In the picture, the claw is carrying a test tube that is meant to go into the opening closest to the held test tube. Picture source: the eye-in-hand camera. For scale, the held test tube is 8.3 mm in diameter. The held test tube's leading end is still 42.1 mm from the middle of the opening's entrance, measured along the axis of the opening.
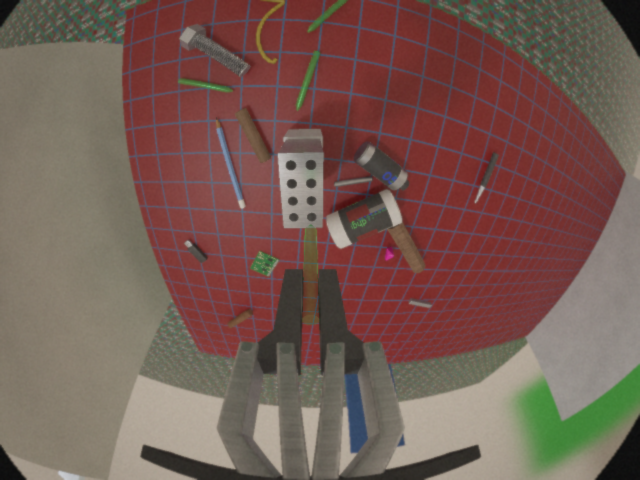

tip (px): (310, 225)
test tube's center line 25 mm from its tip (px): (310, 245)
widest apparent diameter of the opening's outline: 10 px
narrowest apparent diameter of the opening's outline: 9 px
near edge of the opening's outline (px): (311, 196)
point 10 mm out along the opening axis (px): (311, 205)
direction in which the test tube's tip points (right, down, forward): [0.00, -0.56, 0.83]
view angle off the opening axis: 26°
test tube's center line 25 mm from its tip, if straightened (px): (310, 245)
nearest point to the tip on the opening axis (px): (311, 225)
